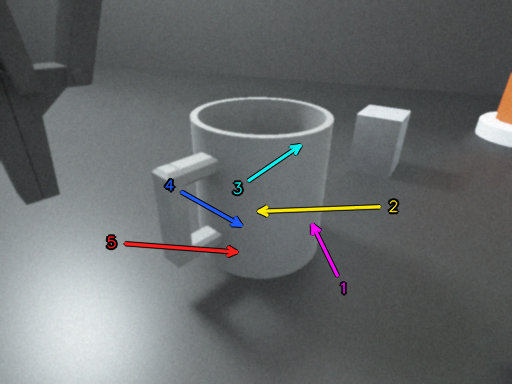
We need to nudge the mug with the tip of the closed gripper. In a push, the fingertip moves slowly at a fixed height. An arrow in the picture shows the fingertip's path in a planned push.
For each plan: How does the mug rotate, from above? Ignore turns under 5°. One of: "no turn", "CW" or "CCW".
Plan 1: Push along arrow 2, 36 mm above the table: CW
